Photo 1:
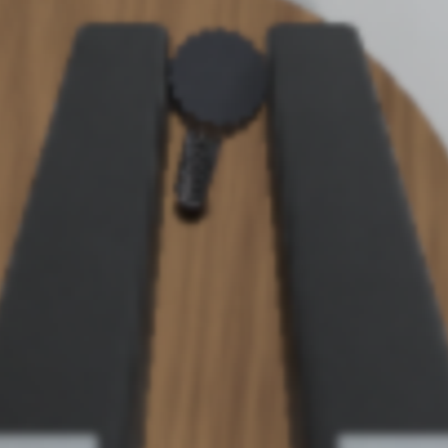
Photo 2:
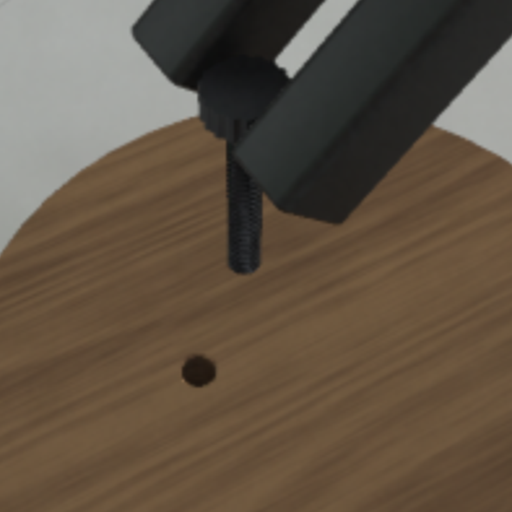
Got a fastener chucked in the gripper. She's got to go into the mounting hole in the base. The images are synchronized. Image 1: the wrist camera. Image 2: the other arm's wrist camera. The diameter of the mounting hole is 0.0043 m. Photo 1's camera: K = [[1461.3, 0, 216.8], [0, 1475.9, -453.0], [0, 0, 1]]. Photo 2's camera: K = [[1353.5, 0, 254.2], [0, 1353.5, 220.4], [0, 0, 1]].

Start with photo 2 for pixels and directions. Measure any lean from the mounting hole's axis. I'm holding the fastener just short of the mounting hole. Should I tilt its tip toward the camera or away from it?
Away from the camera.
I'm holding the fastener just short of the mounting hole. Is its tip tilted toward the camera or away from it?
Toward the camera.
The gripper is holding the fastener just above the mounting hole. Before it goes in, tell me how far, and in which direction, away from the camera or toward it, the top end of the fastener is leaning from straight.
7 degrees, away from the camera
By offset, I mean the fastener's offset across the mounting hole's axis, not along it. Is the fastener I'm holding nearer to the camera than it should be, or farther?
It's farther than it should be.
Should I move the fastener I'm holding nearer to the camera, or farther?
I should move it nearer.
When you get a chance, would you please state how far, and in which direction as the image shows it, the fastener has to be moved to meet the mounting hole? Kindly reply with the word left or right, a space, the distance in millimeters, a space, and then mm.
left 5.4 mm
